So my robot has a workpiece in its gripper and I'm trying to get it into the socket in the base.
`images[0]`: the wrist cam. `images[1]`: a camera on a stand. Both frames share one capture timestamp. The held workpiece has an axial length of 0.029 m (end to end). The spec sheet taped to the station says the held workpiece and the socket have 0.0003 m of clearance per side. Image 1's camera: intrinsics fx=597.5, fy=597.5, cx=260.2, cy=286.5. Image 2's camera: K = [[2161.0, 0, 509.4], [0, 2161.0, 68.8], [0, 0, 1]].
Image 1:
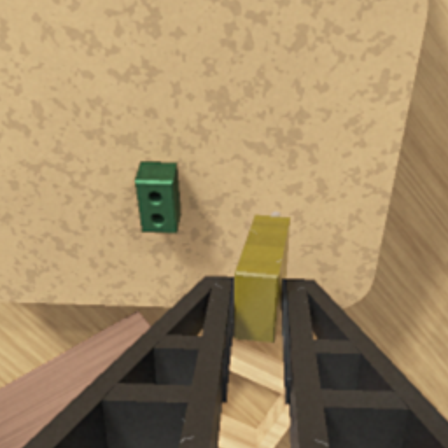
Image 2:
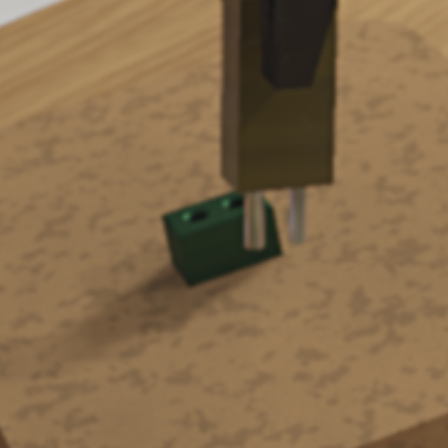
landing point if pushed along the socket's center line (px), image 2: (284, 288)
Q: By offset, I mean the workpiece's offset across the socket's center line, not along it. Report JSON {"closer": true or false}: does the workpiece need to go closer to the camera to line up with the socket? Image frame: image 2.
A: {"closer": false}
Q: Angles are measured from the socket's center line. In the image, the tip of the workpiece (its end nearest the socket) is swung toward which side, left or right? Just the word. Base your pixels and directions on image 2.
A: left
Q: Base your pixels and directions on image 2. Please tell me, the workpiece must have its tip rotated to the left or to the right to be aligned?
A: To the right.
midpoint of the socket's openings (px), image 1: (156, 209)
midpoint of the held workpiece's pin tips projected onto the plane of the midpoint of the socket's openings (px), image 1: (275, 210)
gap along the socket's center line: 5.9 mm
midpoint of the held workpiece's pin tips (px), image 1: (275, 229)
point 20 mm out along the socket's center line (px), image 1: (138, 278)
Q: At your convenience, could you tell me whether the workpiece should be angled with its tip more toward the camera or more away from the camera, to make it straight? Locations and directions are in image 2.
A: Away
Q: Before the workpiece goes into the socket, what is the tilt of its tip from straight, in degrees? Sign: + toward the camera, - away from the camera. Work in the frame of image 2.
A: +9°
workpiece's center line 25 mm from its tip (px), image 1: (258, 294)
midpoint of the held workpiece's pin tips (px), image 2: (275, 243)
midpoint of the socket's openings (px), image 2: (216, 208)
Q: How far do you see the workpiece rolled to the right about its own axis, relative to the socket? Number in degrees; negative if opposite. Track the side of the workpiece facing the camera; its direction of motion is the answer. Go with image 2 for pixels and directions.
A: 0
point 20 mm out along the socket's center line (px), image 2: (185, 61)
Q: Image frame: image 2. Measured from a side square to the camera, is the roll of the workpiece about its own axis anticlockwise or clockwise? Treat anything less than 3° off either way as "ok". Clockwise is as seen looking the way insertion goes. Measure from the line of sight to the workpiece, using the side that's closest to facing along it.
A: anticlockwise
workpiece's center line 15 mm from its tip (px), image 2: (278, 114)
